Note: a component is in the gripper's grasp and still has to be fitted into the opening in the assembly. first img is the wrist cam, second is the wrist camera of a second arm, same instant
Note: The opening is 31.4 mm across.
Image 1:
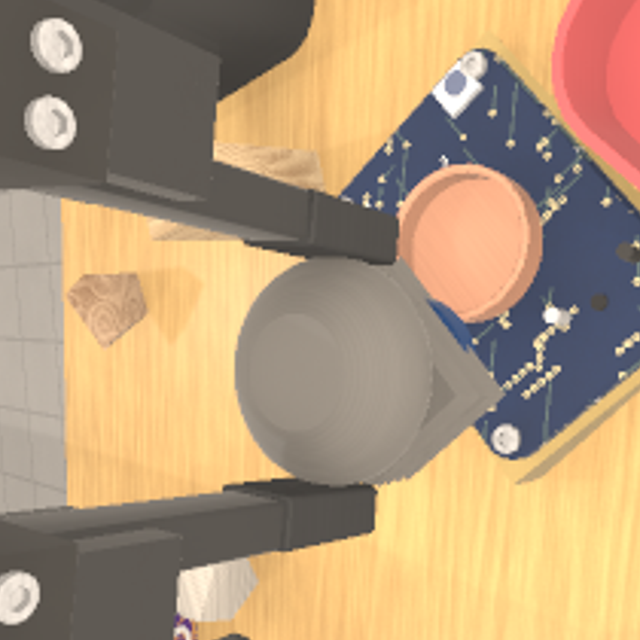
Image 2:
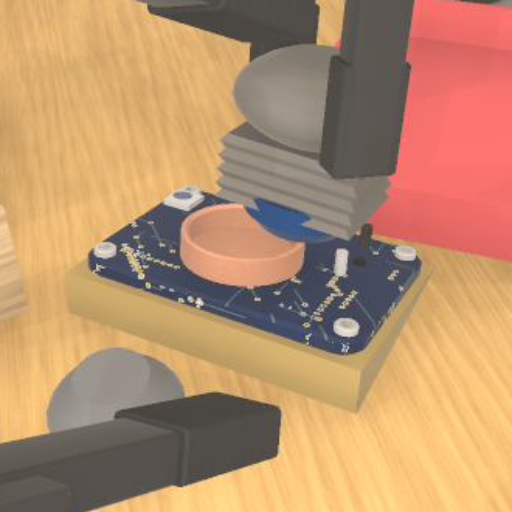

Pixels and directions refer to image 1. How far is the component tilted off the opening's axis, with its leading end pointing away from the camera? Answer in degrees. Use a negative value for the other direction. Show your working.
If it were straight, the component would be seen about 31° from end-on
It's seen about 30° from end-on
Its rear end leans 31 - 30 = 1° nearer to the camera, so its leading end points further from the camera
Answer: 1
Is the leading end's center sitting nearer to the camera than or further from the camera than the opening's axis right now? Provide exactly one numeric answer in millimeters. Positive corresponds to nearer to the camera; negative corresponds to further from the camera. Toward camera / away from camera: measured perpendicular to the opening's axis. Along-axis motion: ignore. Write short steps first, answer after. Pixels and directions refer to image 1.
Image 1: leading end at [422, 367], opening at [455, 241]
Image 2: leading end at [299, 221], opening at [243, 229]
Let g be the gap along the axis, d the offset away from image 1's camera, and s the offset downward in image 1
s ≈ 28.0 mm
In image 1 it looks -1.6 mm out along the axis: 0.51 g + 0.85 d - 0.12 s = -1.6
In image 2 it looks 3.1 mm out along the axis: 0.89 g - 0.1 d - 0.44 s = 3.1
Solving: g = 16.4 mm, d = -7.8 mm
Answer: 7.8
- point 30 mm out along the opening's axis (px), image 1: [381, 218]
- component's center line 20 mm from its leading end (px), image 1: [369, 369]
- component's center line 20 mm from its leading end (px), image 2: [310, 148]
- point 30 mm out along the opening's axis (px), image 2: [251, 130]
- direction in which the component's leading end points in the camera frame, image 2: [-0.12, 0.88, 0.47]
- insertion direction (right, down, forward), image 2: [-0.08, 0.90, 0.43]
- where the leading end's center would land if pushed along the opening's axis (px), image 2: [293, 278]
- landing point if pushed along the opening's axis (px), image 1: [459, 370]
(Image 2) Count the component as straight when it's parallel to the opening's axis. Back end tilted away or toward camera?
toward
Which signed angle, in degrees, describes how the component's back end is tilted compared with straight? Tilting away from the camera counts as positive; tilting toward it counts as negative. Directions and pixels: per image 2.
-2°
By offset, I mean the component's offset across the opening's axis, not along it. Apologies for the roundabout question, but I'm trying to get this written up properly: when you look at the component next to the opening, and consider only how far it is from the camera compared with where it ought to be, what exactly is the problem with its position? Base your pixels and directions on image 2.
It's too close to the camera
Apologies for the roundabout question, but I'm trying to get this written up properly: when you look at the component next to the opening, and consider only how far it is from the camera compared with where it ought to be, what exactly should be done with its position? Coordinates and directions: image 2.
Move it farther from the camera
